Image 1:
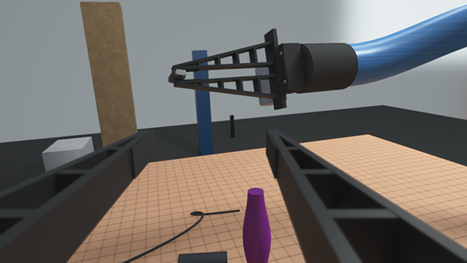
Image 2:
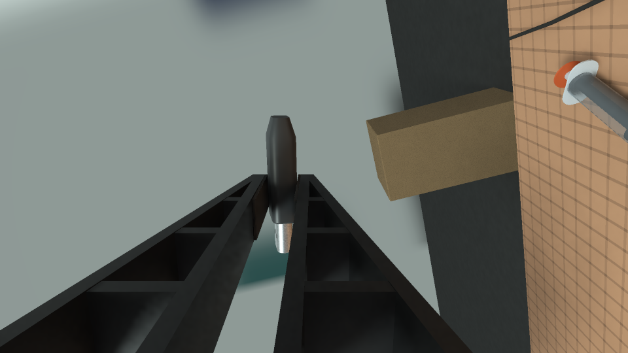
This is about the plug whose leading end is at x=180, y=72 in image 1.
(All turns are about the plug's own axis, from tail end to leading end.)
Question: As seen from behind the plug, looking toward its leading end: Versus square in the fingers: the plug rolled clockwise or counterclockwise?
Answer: Counterclockwise

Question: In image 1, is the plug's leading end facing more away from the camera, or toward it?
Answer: Toward

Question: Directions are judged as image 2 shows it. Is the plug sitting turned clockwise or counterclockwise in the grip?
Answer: Counterclockwise
